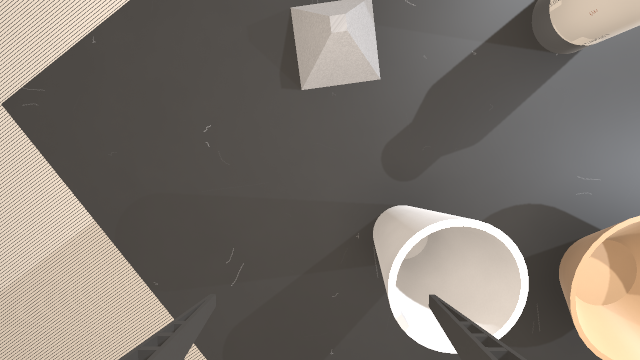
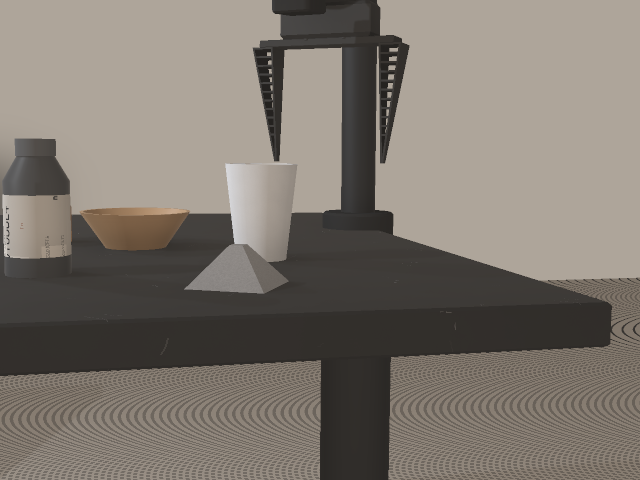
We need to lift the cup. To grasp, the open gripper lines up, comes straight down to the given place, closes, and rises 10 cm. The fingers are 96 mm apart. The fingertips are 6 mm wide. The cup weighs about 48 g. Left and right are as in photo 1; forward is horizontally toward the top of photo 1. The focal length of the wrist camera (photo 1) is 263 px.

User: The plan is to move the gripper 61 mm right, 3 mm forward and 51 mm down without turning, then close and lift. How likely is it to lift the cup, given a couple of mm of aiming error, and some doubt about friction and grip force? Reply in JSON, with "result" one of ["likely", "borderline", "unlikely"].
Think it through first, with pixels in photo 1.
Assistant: Open fingertips: (341, 252) and (492, 252)
Their height above the table: 36 mm
Way in: clear.
The fingers overlap it by 49 mm from their tips.
Width at the pads: 63 mm
Once gripped, the pads press on it head-on.
Weight: about 48 g
Center of mass: (421, 252), 3 mm horizontally from the middle of where it's gripped
The pads can hold that.
Answer: {"result": "likely"}

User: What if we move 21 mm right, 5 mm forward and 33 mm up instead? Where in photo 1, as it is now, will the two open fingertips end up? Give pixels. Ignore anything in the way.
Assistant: (240, 341) and (538, 342)

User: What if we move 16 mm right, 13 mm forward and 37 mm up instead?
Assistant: (218, 326) and (533, 327)
